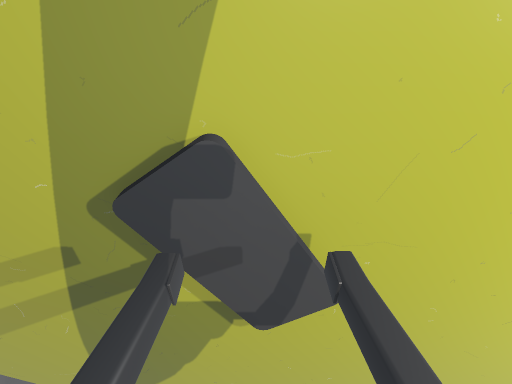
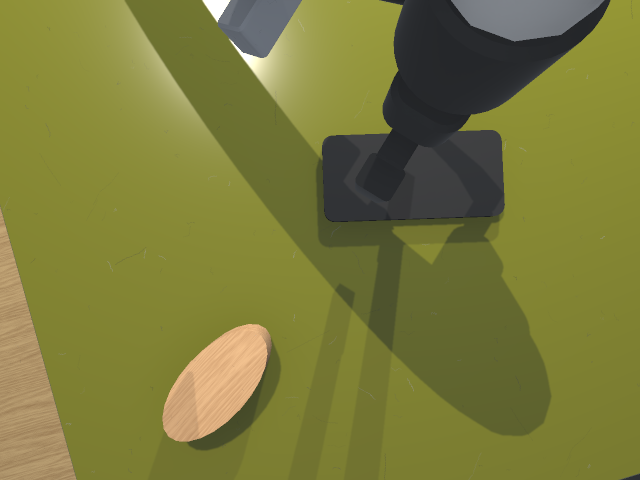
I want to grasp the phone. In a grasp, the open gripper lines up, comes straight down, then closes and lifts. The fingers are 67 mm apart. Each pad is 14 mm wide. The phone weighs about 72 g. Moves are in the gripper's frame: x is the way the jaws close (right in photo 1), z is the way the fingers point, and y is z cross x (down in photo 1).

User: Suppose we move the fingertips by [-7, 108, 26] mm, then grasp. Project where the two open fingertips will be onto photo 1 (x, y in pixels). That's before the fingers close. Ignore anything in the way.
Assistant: [203, 332] and [288, 331]

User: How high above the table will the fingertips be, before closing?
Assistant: 7 mm

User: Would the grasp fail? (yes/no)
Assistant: yes
